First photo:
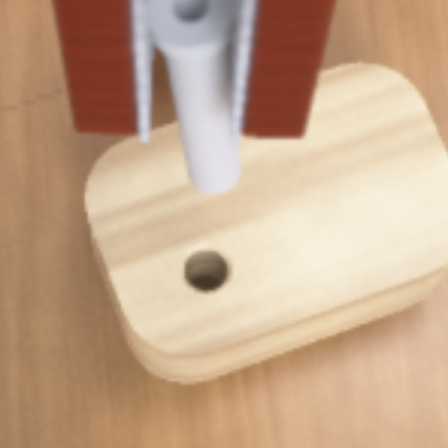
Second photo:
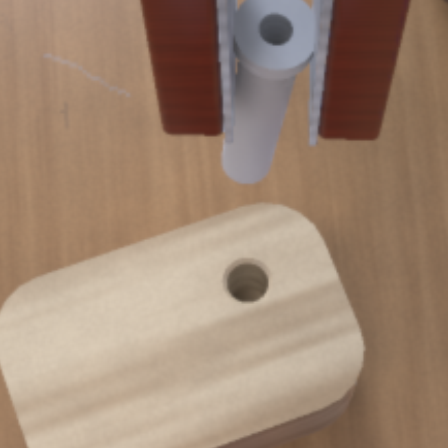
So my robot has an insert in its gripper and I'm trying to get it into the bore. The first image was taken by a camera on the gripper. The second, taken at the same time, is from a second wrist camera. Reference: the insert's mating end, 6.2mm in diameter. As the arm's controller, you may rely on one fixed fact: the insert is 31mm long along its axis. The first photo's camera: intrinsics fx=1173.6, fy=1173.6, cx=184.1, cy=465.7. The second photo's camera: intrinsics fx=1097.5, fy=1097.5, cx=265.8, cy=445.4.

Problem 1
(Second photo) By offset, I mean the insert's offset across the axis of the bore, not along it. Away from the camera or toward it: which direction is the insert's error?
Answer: Away from the camera.
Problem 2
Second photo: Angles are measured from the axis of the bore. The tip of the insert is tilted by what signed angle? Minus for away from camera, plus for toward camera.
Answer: -3°
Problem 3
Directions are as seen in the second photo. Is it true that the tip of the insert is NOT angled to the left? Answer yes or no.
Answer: no
